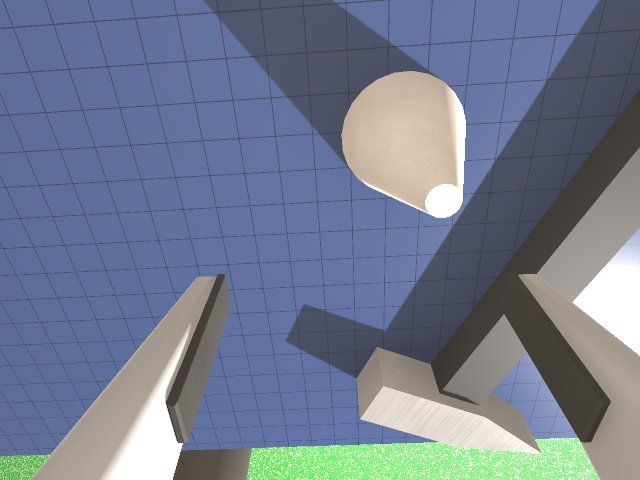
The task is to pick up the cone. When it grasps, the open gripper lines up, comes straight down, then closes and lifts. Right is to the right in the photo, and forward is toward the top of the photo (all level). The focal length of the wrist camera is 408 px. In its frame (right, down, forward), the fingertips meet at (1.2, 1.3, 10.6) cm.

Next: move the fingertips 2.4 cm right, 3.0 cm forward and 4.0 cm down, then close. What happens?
It slips out as the fingers close.

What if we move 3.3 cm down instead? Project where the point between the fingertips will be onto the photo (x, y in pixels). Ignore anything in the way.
(356, 229)

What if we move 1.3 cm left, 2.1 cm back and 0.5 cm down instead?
(316, 336)

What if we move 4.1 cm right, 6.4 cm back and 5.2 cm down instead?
(439, 337)

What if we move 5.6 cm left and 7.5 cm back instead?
(193, 463)

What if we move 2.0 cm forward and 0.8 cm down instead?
(366, 205)

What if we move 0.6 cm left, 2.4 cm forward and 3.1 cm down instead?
(338, 162)

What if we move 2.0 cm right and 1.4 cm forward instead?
(450, 244)
